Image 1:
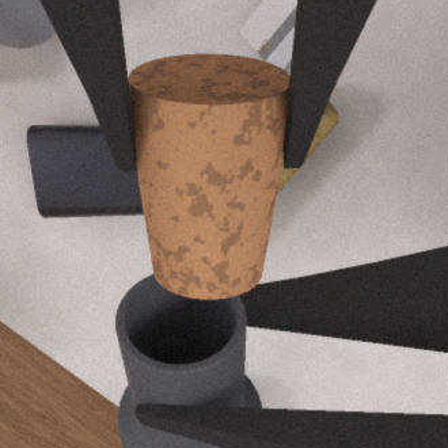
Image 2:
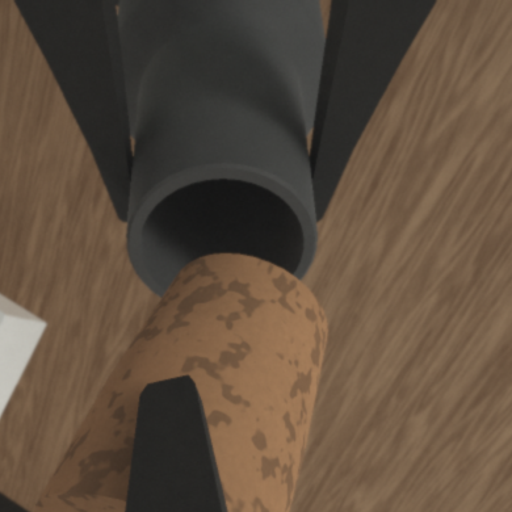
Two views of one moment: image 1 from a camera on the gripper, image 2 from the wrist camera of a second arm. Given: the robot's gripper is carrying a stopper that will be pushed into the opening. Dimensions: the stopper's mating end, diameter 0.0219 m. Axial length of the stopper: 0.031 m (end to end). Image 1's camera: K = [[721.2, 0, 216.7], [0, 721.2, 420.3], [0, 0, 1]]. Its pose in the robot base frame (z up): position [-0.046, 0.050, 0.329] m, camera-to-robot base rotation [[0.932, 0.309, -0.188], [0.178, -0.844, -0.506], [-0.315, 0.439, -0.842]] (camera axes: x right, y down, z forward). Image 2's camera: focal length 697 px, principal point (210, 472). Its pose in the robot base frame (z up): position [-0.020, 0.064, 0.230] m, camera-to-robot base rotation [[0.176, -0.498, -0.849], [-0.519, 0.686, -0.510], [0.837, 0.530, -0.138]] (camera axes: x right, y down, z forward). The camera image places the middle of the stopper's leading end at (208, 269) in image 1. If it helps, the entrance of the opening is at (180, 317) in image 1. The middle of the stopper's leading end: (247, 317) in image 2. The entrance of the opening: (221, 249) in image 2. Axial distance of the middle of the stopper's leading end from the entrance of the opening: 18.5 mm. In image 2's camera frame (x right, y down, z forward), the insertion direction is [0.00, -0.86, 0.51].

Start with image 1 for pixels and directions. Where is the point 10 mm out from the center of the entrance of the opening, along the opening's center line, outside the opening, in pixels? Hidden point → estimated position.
(177, 284)
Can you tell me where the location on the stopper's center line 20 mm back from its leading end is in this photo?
(209, 154)
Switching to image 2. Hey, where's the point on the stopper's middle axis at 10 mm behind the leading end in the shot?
(220, 385)
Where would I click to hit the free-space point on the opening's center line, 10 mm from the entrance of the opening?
(222, 303)
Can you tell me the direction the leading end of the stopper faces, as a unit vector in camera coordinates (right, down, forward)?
[0.33, -0.83, 0.45]
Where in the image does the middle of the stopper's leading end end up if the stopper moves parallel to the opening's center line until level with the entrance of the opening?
(243, 209)
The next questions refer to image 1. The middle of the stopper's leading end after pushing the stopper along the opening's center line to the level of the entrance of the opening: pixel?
(210, 333)
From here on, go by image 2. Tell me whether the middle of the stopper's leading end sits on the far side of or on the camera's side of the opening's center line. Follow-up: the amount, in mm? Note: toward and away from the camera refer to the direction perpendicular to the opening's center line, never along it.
6.4 mm to the camera's side
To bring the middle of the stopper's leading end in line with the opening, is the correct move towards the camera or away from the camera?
away
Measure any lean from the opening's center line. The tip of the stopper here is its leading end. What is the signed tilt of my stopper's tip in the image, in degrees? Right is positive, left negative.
19°
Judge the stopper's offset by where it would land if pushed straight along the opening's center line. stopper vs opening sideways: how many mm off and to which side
3.0 mm, right
